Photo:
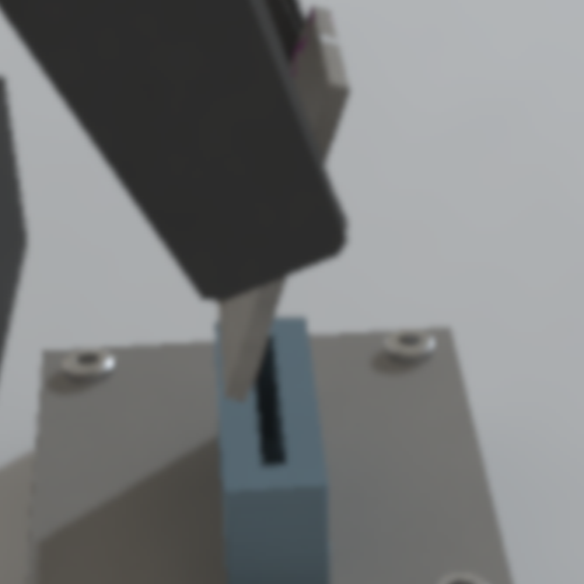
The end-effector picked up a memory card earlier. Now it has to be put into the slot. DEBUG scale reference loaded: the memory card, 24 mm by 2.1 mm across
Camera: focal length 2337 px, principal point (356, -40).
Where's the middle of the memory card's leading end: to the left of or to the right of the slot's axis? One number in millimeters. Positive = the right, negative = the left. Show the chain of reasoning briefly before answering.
Bottom at (229, 345), slot at (267, 397)
Gap along the axis ≈ 8.9 mm
Pushed straight in, it lands at (233, 424)
Its miss has a component of 35.4 px to the left
Scale that way ≈ 10.07 px/mm
Offset = 35.4 / 10.07 = 3.5 mm
So: -3.5
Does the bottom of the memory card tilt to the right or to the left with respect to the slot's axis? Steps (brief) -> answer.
Bottom at (229, 345)
30 mm back along its center line: (324, 63)
If it were straight, that would be at (218, 62)
The difference has a component of 106.3 px to the right
At about 10.73 px/mm, that's 106.3 / 10.73 = 9.9 mm
Its back end leans asin(9.9 / 30) = 19° that way, so its bottom points to the left
So: left
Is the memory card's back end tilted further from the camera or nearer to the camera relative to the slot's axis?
further
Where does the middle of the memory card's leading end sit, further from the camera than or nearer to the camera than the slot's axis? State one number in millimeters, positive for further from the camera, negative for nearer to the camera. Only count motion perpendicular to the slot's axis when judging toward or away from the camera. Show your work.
Bottom at (229, 345), slot at (267, 397)
Gap along the axis ≈ 8.9 mm
Pushed straight in, it lands at (233, 424)
Its miss has a component of 25.0 px nearer to the camera
Scale that way ≈ 5.45 px/mm
Offset = 25.0 / 5.45 = 4.6 mm
So: -4.6
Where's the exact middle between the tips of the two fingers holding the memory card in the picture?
(273, 187)
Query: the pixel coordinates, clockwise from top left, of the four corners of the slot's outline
(249, 336), (273, 334), (287, 465), (260, 467)
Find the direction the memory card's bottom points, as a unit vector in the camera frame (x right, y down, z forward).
[-0.31, 0.92, 0.24]
